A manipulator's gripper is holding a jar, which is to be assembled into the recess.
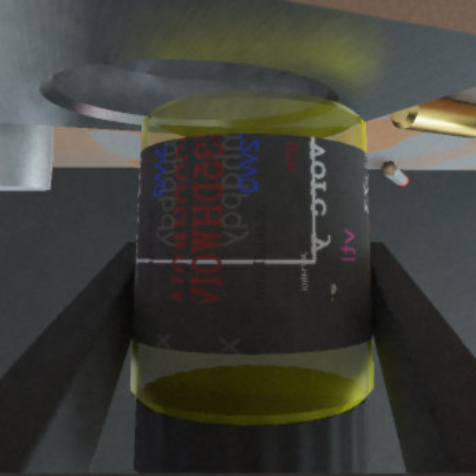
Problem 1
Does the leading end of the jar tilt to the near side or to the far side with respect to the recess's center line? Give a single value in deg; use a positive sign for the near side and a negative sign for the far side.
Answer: -4.2
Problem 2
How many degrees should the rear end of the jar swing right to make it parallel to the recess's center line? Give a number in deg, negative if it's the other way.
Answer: +0.5
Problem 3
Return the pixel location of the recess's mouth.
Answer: (195, 103)
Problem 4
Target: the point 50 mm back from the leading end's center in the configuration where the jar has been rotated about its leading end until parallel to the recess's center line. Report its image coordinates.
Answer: (254, 353)
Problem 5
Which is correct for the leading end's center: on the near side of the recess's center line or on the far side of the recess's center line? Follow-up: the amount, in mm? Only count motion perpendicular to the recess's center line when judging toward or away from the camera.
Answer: far side, 5 mm
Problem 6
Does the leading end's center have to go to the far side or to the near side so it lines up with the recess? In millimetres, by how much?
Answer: near side, 5 mm
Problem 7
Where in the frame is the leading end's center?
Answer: (254, 122)
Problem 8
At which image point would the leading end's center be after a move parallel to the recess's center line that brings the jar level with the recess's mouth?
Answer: (254, 110)
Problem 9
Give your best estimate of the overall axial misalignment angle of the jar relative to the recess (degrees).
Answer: 4.2°
